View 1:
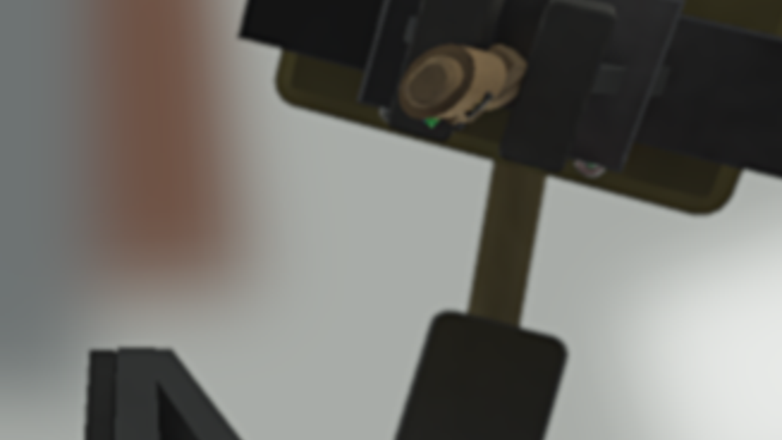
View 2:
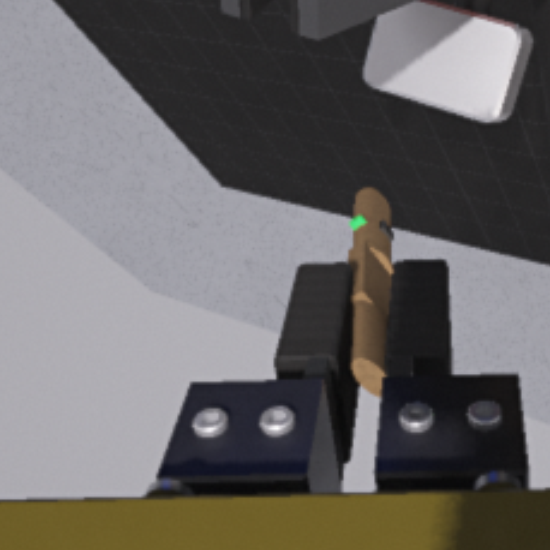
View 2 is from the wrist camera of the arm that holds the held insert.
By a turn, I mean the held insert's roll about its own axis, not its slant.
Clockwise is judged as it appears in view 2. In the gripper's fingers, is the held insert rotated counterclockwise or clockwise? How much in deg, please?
counterclockwise, 31°

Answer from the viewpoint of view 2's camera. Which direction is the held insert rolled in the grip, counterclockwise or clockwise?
counterclockwise

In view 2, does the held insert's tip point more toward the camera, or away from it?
away
